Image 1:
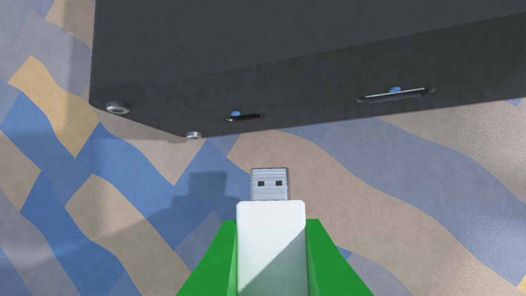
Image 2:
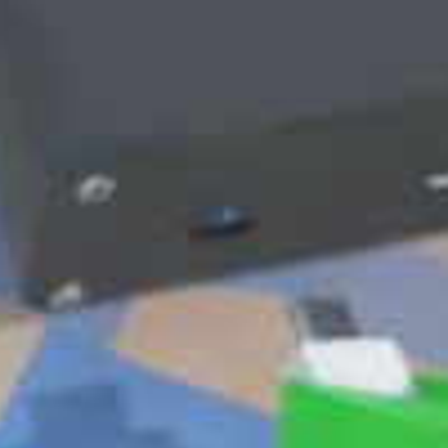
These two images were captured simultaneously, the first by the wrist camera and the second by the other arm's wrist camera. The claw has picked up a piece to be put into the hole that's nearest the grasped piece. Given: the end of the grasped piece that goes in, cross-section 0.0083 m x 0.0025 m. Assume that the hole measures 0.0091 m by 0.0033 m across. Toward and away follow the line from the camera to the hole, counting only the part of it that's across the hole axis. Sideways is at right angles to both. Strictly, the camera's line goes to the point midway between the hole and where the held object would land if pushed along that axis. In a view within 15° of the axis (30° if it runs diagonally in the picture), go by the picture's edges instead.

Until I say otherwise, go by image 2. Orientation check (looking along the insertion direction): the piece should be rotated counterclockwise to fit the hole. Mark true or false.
True
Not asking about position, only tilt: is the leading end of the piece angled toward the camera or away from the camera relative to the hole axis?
Away
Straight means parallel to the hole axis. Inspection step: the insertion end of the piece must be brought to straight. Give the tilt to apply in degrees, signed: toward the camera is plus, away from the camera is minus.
5°
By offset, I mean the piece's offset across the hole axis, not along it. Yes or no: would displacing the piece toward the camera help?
No
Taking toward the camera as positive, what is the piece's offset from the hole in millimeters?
1 mm
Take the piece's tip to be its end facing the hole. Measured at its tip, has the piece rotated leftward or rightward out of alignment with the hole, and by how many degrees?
Leftward, 3°
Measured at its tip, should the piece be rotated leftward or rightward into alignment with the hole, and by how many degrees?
Rightward, 3°
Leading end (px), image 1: (269, 168)
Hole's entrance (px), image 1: (243, 117)
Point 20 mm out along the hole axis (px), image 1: (245, 204)
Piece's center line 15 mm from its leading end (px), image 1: (271, 242)
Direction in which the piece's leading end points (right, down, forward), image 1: [-0.02, -0.96, 0.29]
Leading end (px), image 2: (314, 302)
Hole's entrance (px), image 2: (218, 232)
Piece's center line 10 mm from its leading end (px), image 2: (345, 374)
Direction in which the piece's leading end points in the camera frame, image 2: [-0.23, -0.84, 0.50]
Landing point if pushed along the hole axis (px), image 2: (279, 207)
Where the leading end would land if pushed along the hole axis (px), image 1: (267, 109)
